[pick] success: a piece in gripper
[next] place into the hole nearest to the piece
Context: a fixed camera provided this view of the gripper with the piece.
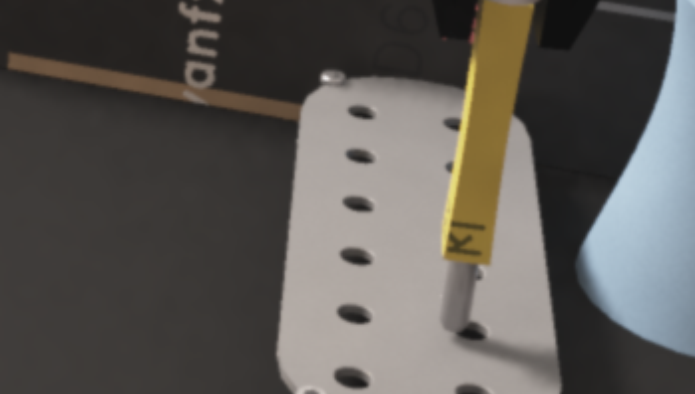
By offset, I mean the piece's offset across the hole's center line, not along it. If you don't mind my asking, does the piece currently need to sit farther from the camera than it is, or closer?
farther

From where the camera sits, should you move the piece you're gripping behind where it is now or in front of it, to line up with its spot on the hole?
Behind

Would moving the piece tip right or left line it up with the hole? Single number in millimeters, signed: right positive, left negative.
3

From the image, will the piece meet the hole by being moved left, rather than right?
No
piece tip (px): (452, 326)
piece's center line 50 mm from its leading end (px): (500, 31)
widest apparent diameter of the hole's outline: 36 px
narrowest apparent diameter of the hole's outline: 18 px
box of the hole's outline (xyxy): [453, 320, 488, 339]
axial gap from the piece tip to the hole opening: 2 mm
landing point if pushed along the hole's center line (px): (451, 336)
